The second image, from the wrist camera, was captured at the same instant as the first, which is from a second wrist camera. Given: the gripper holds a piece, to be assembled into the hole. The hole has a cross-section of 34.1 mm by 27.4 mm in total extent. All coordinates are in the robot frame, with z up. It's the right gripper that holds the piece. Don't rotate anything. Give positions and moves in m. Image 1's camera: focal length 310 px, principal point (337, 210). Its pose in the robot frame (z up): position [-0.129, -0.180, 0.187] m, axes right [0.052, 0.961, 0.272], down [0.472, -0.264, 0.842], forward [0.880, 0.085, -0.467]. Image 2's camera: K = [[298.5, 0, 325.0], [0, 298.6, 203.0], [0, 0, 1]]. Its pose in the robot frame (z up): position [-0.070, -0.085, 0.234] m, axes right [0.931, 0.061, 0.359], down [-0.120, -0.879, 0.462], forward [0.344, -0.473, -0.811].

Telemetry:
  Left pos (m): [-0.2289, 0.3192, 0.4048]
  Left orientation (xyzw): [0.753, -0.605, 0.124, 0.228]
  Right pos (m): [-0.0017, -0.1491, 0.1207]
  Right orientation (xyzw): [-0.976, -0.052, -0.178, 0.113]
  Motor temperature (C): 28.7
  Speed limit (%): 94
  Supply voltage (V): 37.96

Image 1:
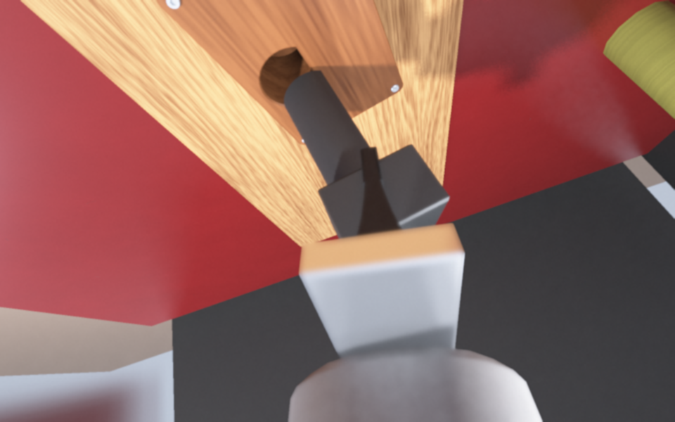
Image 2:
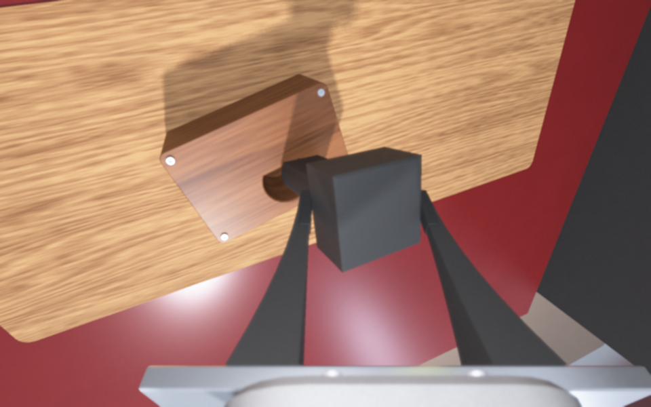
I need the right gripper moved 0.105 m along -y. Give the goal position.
[-0.0017, -0.2541, 0.1207]

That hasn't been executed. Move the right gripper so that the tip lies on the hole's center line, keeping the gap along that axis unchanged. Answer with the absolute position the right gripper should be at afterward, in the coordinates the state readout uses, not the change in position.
[-0.0117, -0.1562, 0.1207]
